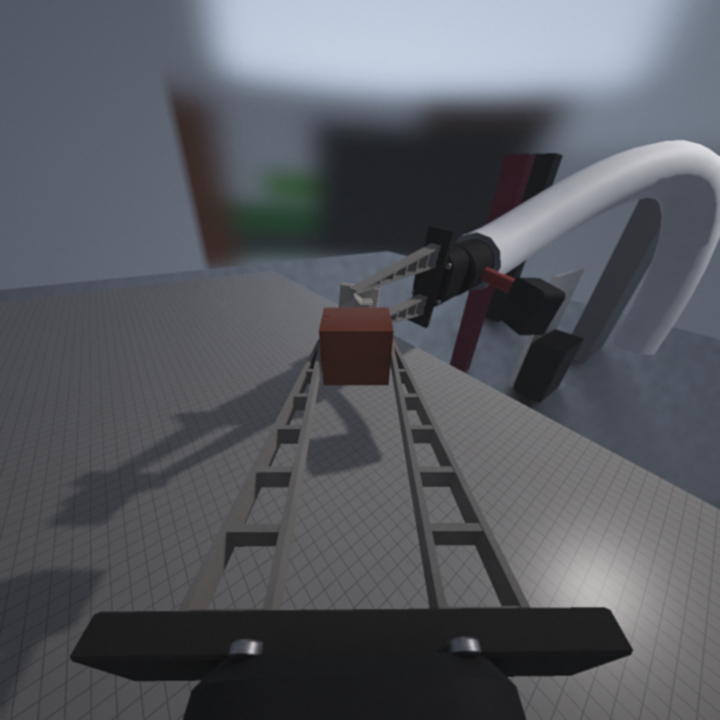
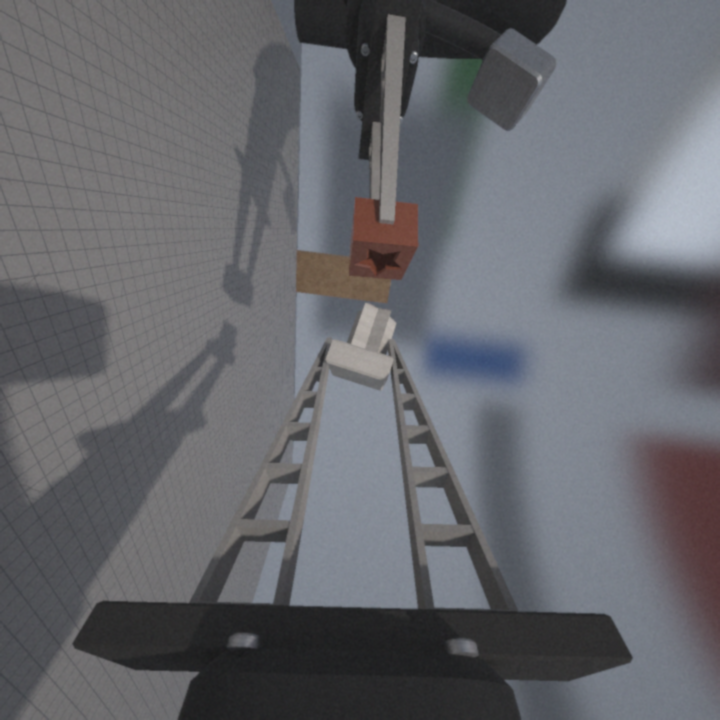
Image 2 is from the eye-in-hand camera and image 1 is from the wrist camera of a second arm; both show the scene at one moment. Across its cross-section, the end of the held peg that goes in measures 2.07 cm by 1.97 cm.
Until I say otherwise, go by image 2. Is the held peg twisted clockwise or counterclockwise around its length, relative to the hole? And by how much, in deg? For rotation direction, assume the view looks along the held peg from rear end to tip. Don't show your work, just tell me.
counterclockwise, 6.3°
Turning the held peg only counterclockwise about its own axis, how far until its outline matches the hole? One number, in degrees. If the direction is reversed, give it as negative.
-6.3
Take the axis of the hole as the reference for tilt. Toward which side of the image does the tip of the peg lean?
Right
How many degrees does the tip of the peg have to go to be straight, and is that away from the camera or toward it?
3.7°, toward the camera
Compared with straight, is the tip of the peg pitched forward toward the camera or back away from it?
The tip is pitched back away from the camera.
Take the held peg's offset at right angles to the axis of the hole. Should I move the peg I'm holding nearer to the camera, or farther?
I should move it farther.
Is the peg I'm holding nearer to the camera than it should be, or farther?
It's nearer than it should be.
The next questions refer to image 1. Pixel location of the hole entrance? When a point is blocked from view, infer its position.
(356, 334)
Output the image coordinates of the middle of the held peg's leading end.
(357, 311)
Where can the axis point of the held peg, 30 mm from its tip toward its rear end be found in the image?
(358, 304)
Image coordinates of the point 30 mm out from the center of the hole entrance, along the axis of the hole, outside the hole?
(356, 310)
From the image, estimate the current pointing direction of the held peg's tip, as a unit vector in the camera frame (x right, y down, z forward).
[-0.01, 0.33, -0.94]
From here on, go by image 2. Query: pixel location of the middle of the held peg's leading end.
(377, 312)
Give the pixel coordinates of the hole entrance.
(380, 262)
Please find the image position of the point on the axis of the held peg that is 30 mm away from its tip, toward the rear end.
(359, 367)
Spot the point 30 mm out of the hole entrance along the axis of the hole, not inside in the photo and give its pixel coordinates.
(378, 316)
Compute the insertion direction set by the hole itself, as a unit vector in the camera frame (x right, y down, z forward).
[0.04, -0.98, 0.22]
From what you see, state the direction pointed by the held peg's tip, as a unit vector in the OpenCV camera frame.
[0.31, -0.92, 0.25]
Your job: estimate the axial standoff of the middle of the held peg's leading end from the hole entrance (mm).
28.6 mm
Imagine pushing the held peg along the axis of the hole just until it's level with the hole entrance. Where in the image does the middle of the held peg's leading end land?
(379, 261)
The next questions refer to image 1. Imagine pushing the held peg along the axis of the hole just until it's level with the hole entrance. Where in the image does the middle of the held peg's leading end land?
(357, 335)
